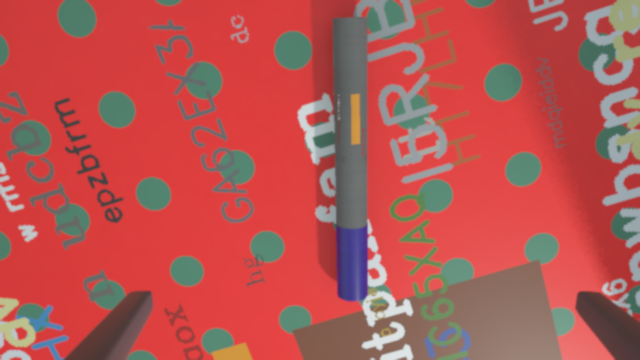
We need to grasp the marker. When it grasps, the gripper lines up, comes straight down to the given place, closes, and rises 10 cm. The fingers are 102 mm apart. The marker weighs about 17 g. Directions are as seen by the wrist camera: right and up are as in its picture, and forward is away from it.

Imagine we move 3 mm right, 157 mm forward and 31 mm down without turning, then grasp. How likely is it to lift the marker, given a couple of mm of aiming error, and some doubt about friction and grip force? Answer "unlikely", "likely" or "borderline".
borderline

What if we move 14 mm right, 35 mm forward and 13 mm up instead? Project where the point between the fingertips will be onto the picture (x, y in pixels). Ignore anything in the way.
(399, 232)

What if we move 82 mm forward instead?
(347, 254)

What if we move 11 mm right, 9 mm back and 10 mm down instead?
(415, 353)

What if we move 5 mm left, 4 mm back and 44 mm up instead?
(345, 117)
